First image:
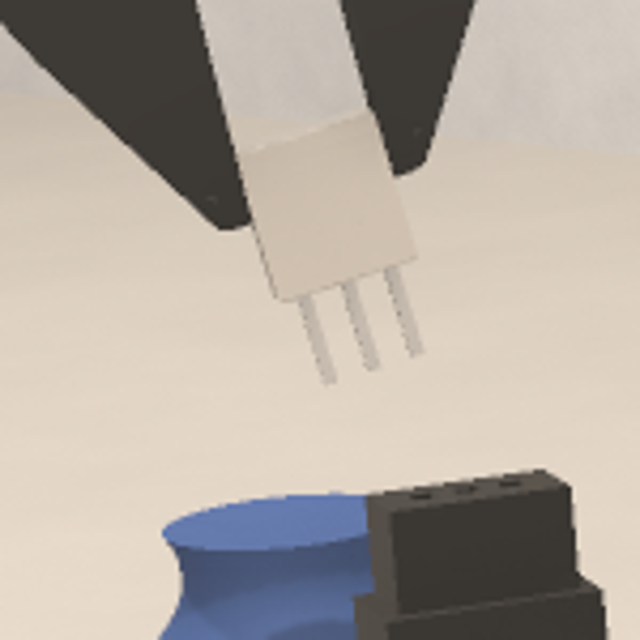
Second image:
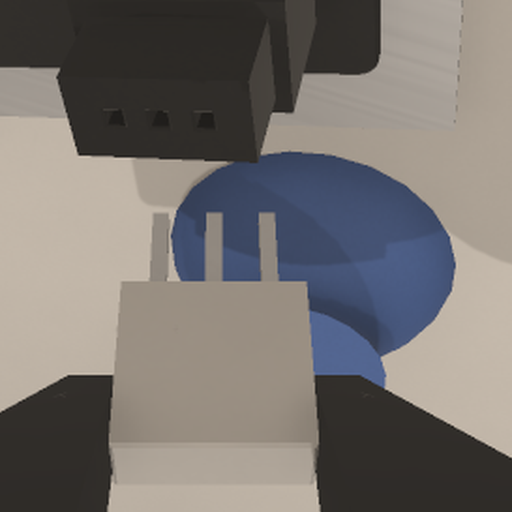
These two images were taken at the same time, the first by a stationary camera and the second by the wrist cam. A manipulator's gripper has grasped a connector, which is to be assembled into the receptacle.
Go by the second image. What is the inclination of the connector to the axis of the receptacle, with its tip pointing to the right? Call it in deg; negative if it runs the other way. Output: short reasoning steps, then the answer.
Tip at [213, 218]
20 mm back along its center line: [213, 386]
If it were straight, that would be at [165, 380]
The difference has a component of 47.4 px to the right
At about 11.86 px/mm, that's 47.4 / 11.86 = 4.0 mm
Its back end leans asin(4.0 / 20) = 12° that way, so its tip points to the left
=> -12

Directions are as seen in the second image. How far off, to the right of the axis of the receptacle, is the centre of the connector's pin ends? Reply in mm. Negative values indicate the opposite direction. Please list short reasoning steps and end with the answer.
Tip at [213, 218], receptacle at [158, 120]
Gap along the axis ≈ 14.9 mm
Pushed straight in, it lands at [242, 122]
Its miss has a component of 80.1 px to the right
Scale that way ≈ 9.36 px/mm
Offset = 80.1 / 9.36 = 8.6 mm
=> 8.6

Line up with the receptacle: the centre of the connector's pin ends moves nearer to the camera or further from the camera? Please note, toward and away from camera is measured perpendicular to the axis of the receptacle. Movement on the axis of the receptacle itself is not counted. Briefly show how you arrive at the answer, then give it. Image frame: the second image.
The second image: tip at [213, 218], receptacle at [158, 120]
The first image: tip at [374, 368], receptacle at [467, 490]
Let g be the gap along the axis, d the offset away from the second image's camera, and s the offset to the right in the second image
s ≈ 8.6 mm
In the second image it looks 6.7 mm out along the axis: 0.66 g + 0.75 d - 0.04 s = 6.7
In the first image it looks 14.1 mm out along the axis: 0.98 g + 0.2 d + 0.03 s = 14.1
Solving: g = 14.9 mm, d = -3.7 mm
=> further

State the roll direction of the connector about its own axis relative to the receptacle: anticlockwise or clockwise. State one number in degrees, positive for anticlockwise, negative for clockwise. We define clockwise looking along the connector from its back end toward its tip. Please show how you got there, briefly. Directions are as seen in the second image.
Across its tip, its midline runs from [153, 218] to [274, 218]
Matched to the receptacle, that would run from [154, 223] to [274, 213]
So it's rolled about 7° clockwise
=> -7

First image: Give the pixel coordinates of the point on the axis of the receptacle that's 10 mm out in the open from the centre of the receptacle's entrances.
[458, 401]

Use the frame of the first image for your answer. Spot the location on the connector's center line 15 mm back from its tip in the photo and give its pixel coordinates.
[334, 240]

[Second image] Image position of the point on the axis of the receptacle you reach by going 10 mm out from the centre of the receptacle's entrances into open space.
[135, 181]

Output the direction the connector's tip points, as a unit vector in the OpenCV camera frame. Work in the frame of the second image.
[0.00, -0.76, 0.65]

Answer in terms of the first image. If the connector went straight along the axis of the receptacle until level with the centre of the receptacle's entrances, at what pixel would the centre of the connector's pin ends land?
[387, 501]
